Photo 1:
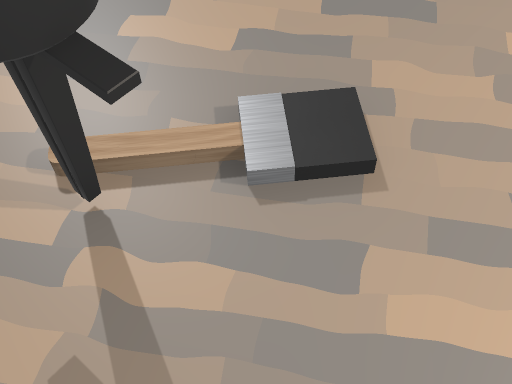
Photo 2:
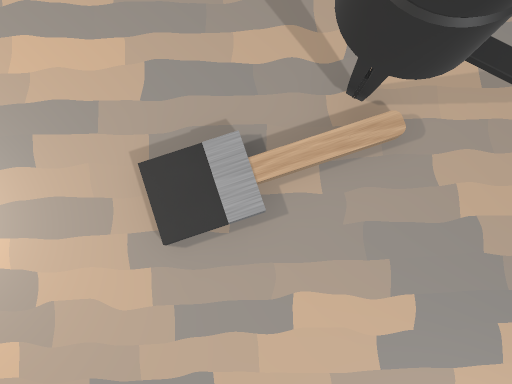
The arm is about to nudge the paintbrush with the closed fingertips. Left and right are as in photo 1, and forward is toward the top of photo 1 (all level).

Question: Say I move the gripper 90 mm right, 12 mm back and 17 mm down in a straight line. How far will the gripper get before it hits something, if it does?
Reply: About 45 mm
